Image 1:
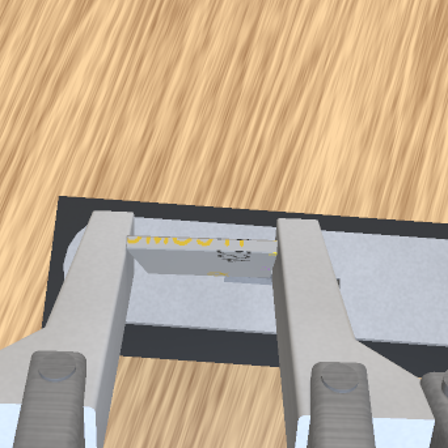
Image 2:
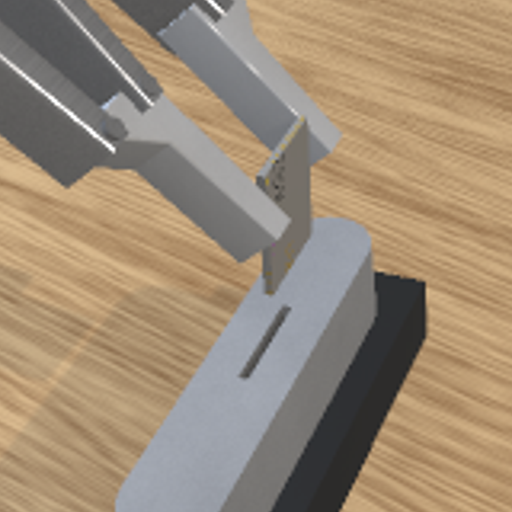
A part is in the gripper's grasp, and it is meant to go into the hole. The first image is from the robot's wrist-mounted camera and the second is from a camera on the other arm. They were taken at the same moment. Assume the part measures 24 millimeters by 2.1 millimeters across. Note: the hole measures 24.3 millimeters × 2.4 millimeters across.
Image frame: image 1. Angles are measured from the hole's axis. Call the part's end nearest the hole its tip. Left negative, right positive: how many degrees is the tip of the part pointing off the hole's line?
2.8°

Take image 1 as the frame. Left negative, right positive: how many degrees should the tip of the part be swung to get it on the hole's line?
-2.8°

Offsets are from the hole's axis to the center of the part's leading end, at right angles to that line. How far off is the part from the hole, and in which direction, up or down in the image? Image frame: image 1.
1.1 mm up

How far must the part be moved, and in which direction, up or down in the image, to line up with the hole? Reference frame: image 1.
1.1 mm down

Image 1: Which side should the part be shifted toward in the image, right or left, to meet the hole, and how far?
Right, 15.5 mm

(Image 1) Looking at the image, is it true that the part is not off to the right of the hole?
Yes

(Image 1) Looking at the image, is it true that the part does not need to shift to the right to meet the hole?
No

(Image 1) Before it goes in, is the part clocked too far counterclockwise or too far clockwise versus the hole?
counterclockwise

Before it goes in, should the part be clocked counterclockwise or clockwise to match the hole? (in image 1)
clockwise

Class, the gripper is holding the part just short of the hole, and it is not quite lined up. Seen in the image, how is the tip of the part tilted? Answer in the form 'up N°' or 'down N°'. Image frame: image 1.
down 2.2°
